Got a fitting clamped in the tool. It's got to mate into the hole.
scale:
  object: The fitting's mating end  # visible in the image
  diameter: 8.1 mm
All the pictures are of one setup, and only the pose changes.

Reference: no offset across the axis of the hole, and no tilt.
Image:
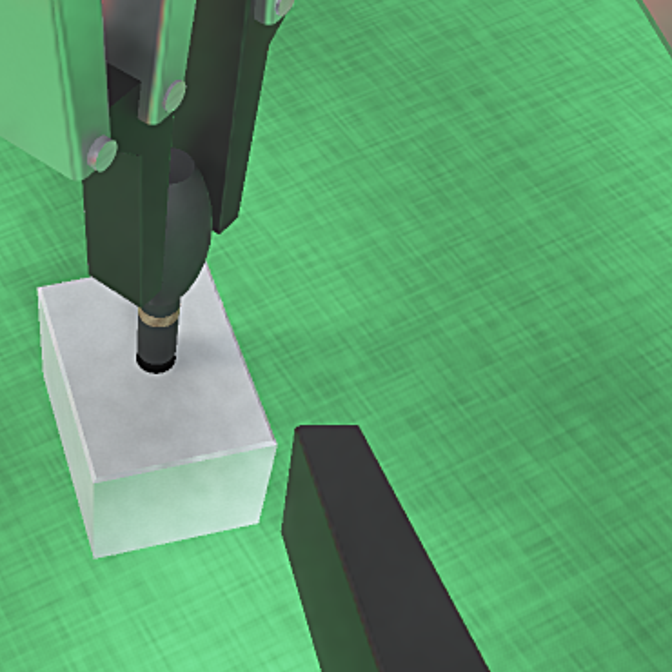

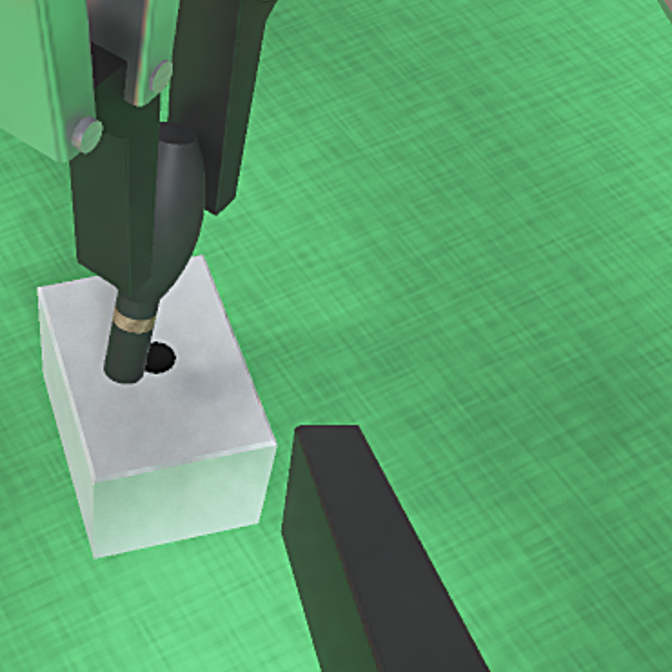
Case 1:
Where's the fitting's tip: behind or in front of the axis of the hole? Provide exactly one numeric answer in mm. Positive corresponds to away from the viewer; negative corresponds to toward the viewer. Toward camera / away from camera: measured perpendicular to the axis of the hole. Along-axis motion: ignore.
-10.0
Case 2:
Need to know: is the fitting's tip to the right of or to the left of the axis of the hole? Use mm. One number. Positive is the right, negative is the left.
-6.4
